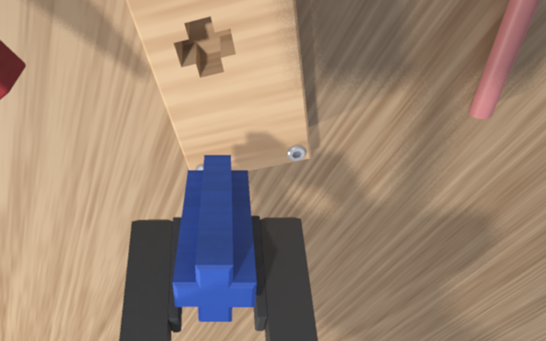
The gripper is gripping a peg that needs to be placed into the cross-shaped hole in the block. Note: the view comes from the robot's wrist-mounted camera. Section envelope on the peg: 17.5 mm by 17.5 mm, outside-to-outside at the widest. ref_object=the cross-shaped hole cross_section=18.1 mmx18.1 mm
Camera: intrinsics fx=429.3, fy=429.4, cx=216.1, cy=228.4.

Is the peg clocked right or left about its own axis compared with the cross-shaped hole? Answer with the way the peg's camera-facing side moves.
Right
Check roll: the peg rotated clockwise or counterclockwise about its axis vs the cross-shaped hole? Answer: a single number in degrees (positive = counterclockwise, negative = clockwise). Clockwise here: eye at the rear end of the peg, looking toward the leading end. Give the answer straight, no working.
-13
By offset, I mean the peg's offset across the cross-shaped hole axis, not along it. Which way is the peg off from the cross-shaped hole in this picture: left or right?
right
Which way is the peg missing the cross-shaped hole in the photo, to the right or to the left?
It's missing it to the right.
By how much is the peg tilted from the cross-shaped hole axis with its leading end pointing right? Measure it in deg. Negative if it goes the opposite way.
2
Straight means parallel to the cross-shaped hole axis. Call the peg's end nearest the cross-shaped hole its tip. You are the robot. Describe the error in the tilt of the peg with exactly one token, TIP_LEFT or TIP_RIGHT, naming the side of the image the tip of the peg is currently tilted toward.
TIP_RIGHT
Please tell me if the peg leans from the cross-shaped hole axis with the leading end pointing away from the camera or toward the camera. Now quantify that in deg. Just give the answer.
Away, 9°
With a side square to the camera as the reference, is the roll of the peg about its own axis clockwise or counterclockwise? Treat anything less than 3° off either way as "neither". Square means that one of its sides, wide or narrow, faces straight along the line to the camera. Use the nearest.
neither
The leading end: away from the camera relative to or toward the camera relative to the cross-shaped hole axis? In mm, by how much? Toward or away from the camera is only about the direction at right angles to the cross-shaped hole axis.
Away, 23.1 mm
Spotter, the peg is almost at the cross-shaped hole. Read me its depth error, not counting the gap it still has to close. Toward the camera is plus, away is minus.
-23.1 mm
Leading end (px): [217, 179]
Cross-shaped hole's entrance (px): [205, 48]
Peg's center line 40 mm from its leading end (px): [215, 274]
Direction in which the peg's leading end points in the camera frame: [0.02, -0.62, 0.78]
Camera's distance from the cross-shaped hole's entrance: 14.6 cm
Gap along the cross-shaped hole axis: 35.9 mm
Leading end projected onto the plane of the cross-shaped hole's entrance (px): [215, 112]
